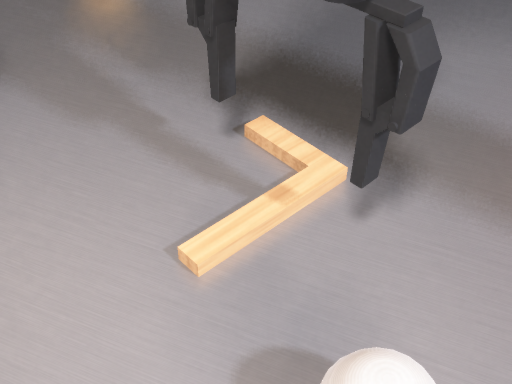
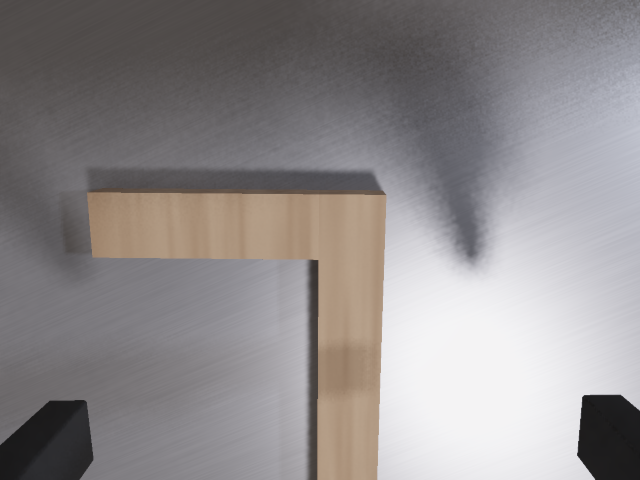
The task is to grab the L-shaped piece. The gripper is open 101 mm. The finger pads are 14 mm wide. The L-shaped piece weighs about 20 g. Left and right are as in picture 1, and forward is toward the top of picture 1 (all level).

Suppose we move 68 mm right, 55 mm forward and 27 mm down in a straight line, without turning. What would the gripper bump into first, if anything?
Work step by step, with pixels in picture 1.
Path of the gripper's tip: [287, 133] to [383, 120]
Height above the table: 50 mm to 23 mm
Nothing is in the way.
Answer: Nothing
